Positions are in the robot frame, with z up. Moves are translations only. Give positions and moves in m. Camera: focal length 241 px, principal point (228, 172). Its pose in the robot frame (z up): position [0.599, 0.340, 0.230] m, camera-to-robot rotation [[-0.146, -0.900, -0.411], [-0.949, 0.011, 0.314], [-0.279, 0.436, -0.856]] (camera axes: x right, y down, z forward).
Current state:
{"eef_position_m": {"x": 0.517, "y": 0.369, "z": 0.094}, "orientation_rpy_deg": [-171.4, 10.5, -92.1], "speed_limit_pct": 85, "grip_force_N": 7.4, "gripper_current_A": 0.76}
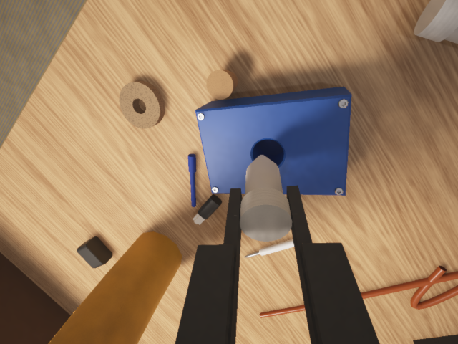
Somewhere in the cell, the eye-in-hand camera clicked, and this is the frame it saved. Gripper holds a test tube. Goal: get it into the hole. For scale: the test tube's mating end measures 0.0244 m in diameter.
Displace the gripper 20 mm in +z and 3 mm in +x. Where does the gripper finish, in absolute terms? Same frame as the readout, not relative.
{"x": 0.520, "y": 0.369, "z": 0.114}

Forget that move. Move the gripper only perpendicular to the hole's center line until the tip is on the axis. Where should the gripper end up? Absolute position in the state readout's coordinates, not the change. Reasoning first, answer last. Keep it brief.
Now at {"x": 0.517, "y": 0.369, "z": 0.094}
Move by {"x": -0.001, "y": -0.004, "z": 0.000}
x: 0.517 - 0.001 = 0.516
y: 0.369 - 0.004 = 0.365
z: 0.094 + 0.000 = 0.094
Answer: {"x": 0.516, "y": 0.365, "z": 0.094}
